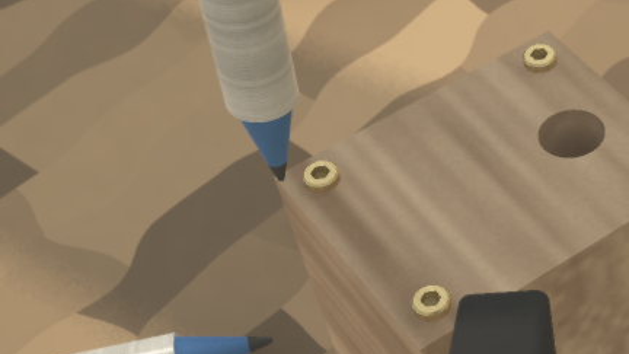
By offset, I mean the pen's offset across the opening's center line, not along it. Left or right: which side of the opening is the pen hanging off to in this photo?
left

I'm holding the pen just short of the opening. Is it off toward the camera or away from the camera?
It's off toward the camera.

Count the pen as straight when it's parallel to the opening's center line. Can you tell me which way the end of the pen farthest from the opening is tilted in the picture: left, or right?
Right
